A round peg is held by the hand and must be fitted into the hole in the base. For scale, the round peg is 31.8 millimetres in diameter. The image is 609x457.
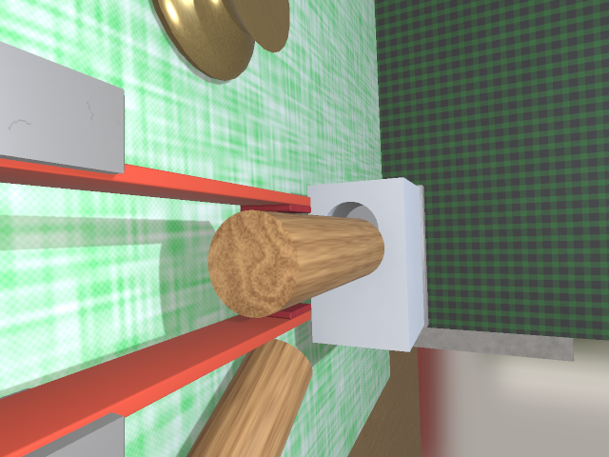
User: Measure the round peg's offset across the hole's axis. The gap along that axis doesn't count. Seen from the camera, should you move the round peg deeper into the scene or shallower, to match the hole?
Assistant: Deeper
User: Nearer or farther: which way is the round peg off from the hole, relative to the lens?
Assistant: Nearer
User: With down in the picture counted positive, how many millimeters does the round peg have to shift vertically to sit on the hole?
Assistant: -9.6 mm
